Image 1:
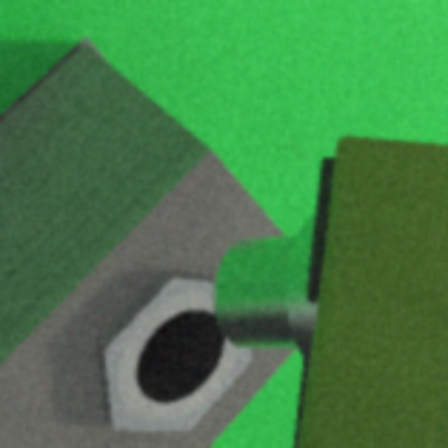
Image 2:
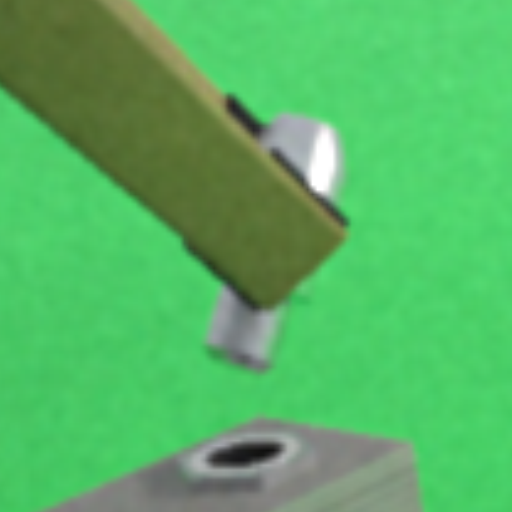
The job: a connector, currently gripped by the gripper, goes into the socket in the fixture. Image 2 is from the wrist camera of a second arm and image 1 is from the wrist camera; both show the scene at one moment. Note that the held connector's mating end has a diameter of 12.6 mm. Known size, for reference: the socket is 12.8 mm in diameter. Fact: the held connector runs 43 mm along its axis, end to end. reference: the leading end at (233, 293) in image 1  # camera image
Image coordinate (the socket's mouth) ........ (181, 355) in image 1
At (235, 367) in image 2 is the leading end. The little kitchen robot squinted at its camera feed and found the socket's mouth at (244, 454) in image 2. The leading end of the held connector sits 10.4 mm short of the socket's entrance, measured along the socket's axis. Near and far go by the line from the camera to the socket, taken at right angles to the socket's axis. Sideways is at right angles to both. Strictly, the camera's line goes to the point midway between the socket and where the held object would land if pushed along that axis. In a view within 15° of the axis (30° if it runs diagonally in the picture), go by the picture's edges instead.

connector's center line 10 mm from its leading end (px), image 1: (300, 290)
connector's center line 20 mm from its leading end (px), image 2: (270, 253)
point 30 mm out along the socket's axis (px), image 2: (214, 270)
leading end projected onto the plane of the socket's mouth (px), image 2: (245, 427)
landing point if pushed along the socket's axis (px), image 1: (195, 255)

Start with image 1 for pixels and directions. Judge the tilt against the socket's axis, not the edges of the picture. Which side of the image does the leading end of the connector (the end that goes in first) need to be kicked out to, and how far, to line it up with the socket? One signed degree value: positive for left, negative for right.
-34°

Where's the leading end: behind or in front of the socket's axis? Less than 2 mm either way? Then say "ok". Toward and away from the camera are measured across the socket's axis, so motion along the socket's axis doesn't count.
in front
